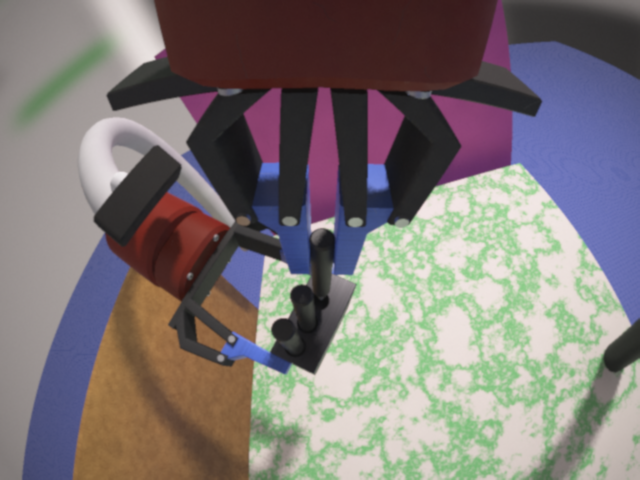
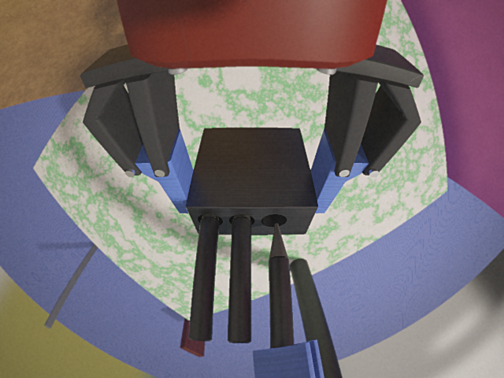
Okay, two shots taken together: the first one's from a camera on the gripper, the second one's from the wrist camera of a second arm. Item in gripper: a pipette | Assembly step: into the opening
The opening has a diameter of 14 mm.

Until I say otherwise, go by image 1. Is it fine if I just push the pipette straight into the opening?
Yes. It's lined up and straight, so guide it straight in.
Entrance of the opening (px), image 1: (319, 300)
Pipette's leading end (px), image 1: (321, 298)
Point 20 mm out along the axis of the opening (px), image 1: (319, 291)
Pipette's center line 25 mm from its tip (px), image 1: (321, 286)
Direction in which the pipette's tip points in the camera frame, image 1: [0.00, 0.48, 0.88]
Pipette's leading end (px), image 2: (276, 224)
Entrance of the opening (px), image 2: (274, 220)
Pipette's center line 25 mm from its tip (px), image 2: (279, 268)
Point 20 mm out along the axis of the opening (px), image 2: (275, 255)
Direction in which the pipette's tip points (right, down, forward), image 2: [0.00, -0.79, 0.61]
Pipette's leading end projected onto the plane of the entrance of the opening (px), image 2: (276, 221)
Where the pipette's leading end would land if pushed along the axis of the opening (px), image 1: (321, 299)
